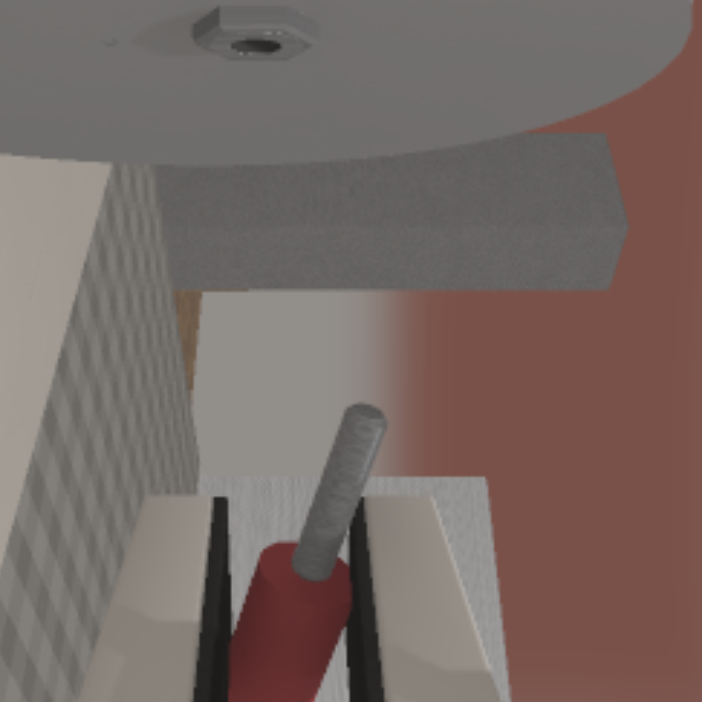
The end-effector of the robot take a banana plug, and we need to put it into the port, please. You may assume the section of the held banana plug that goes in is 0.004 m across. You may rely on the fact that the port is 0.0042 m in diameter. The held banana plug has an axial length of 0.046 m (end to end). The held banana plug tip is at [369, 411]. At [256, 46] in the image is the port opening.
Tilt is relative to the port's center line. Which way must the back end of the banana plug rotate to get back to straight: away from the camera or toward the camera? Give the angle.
Toward the camera, 23°

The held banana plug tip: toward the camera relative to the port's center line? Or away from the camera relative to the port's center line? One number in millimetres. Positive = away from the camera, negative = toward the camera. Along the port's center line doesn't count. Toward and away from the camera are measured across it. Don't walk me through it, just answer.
4.1

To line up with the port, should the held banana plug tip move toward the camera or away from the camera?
toward

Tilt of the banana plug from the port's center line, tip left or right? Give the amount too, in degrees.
right, 17°

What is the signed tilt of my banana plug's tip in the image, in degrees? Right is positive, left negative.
17°

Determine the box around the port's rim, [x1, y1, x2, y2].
[230, 38, 281, 53]

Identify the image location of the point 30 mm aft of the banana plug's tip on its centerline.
[274, 666]

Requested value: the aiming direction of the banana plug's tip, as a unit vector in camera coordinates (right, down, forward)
[0.28, -0.84, -0.47]

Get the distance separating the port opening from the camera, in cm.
9.2 cm

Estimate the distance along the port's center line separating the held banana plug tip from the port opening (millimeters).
29.9 mm

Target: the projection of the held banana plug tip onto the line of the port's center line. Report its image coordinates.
[256, 413]

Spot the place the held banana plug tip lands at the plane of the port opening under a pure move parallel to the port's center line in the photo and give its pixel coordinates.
[371, 60]
